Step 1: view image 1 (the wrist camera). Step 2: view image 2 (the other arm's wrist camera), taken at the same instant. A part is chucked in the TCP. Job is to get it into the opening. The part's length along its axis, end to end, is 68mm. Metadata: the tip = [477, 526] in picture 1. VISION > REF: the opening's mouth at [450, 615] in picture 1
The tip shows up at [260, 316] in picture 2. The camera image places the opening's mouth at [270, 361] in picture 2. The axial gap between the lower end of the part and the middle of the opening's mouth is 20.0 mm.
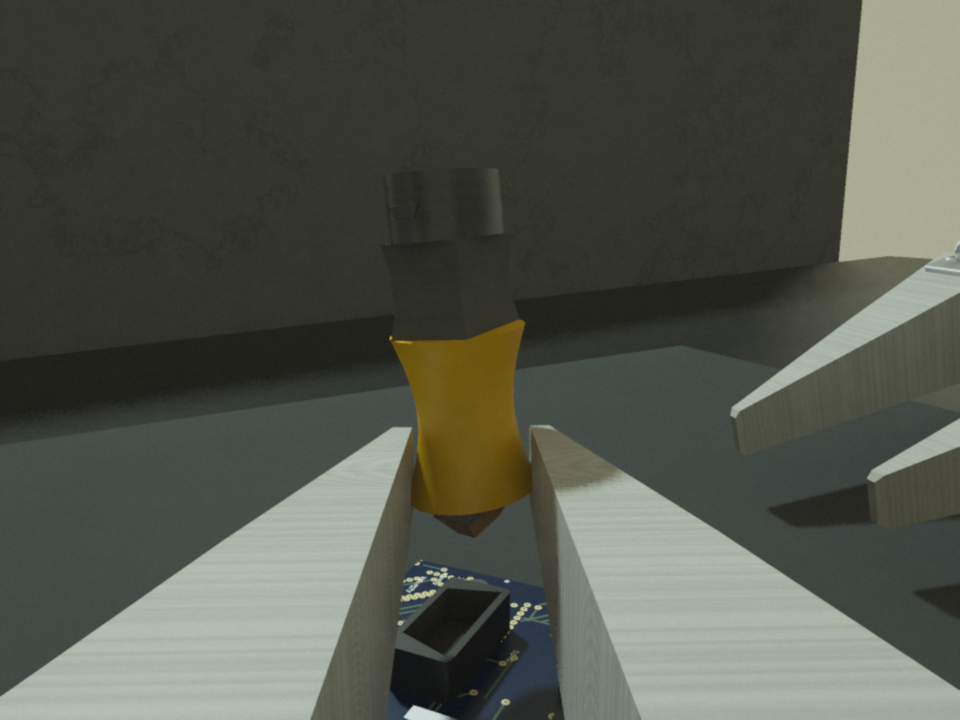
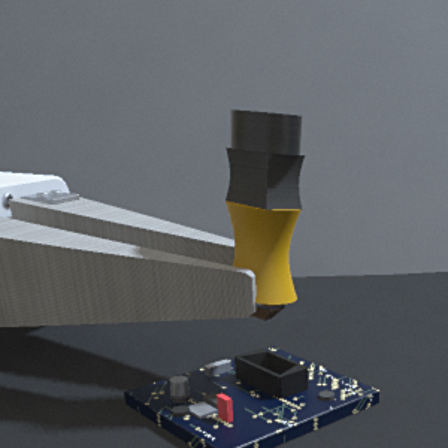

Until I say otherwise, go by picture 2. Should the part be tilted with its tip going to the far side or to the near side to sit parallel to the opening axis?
far side

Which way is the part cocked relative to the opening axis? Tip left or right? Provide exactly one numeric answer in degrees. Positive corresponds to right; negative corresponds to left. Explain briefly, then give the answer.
Tip at [260, 316]
50 mm back along its center line: [264, 172]
If it were straight, that would be at [253, 172]
The difference has a component of 11.1 px right
At about 2.99 px/mm, that's 11.1 / 2.99 = 3.7 mm
Its top leans asin(3.7 / 50) = 4° that way, so its tip points left
Answer: -4

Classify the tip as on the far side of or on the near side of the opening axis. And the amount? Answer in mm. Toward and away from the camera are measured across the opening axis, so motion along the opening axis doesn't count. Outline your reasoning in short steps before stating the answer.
Picture 2: tip at [260, 316], opening at [270, 361]
Picture 1: tip at [477, 526], opening at [450, 615]
Let g be the gap along the axis, d the offset away from picture 2's camera, and s the offset to the right in picture 2
s ≈ -3.2 mm
In picture 2 it looks 16.8 mm out along the axis: 0.93 g + 0.37 d = 16.8
In picture 1 it looks 5.7 mm across the axis (right is positive): -0.91 d - 0.4 s = 5.7
Solving: g = 20.0 mm, d = -4.9 mm
Answer: 4.9 mm to the near side

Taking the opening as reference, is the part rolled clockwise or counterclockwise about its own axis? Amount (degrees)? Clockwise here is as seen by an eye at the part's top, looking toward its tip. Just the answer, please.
0 deg

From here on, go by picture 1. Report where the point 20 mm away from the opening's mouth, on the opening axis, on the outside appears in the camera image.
[448, 524]

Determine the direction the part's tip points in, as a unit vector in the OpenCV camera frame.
[0.09, 0.98, 0.18]

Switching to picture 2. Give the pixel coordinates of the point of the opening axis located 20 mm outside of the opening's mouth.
[268, 312]

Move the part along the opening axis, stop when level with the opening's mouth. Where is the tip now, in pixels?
[262, 366]

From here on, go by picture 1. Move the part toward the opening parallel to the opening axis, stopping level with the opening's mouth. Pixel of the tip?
[478, 616]
